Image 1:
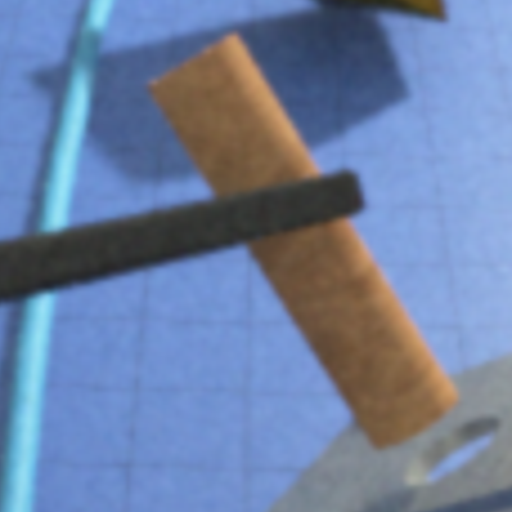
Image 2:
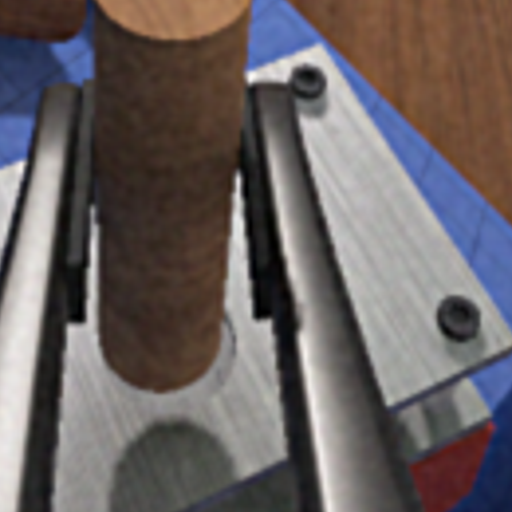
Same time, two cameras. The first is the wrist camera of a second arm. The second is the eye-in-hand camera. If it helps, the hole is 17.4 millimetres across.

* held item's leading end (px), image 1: (415, 420)
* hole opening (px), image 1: (452, 450)
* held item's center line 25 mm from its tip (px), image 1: (329, 284)
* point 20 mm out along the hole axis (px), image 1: (379, 346)
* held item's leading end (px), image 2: (159, 330)
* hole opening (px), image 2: (167, 343)
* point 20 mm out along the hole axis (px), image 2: (168, 263)
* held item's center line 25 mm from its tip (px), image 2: (164, 214)
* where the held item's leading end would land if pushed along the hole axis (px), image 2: (159, 357)
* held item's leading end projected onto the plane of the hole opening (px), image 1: (440, 457)
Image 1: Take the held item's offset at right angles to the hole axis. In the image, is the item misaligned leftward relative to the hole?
Yes
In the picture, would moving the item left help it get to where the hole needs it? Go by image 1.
No
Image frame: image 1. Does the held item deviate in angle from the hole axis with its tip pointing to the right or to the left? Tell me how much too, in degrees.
3° left
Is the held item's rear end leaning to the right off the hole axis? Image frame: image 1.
yes
